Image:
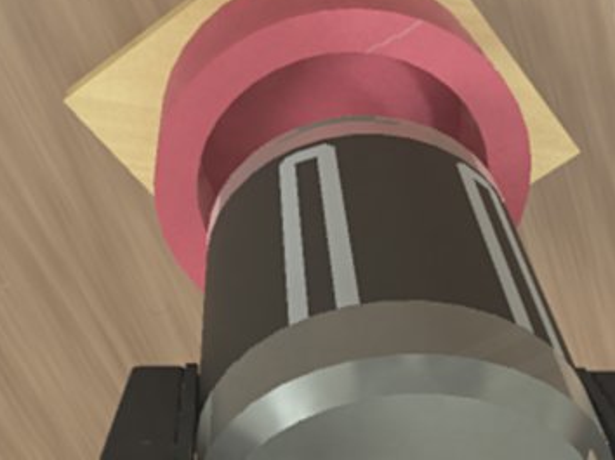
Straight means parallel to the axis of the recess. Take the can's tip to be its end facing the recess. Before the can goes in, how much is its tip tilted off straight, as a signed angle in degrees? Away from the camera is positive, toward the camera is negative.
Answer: -4°

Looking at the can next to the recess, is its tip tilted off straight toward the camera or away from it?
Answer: Its tip is tilted off toward the camera.

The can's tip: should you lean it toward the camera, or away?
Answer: away

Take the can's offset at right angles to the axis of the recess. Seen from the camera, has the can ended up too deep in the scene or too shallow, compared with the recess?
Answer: Too deep

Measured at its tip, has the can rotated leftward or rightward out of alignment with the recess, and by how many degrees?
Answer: Rightward, 3°
